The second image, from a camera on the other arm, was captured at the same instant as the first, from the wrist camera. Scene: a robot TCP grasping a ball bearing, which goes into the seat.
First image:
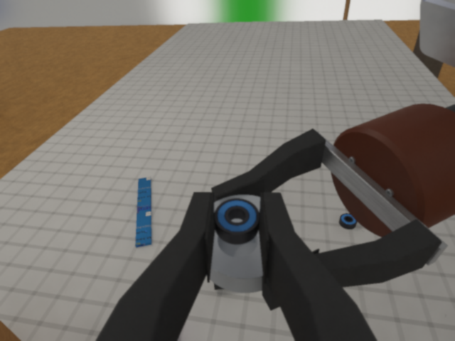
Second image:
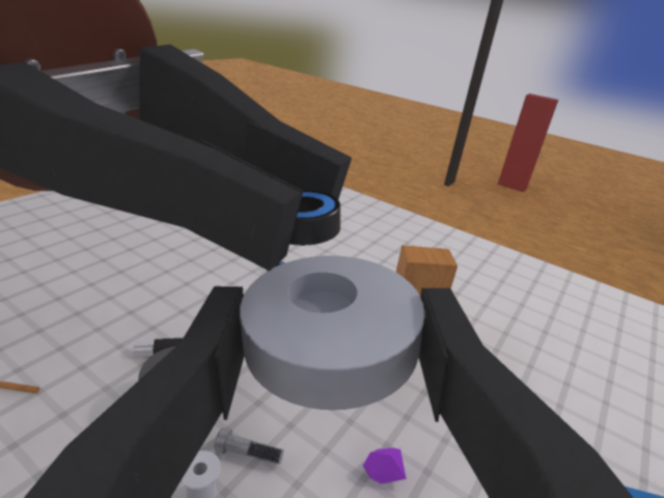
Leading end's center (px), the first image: (236, 225)
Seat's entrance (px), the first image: (237, 239)
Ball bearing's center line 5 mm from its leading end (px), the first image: (236, 219)
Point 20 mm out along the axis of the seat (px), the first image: (237, 217)
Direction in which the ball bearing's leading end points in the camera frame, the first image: [0.02, 0.72, 0.70]
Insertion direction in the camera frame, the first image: [0.02, 0.74, 0.68]
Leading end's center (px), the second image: (305, 228)
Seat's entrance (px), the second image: (322, 291)
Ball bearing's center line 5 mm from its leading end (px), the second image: (304, 214)
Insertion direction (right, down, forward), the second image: [-0.02, 0.86, 0.50]
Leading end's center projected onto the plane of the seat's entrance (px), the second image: (306, 285)
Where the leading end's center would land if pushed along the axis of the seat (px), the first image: (236, 249)
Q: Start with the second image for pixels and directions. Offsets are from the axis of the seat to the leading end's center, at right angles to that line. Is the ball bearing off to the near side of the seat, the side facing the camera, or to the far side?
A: far
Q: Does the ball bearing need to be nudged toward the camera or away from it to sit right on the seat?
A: Toward it
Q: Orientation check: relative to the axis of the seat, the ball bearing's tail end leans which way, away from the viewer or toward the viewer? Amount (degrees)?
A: Away, 1°
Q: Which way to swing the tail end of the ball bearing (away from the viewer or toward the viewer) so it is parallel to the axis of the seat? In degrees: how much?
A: Toward, 1°
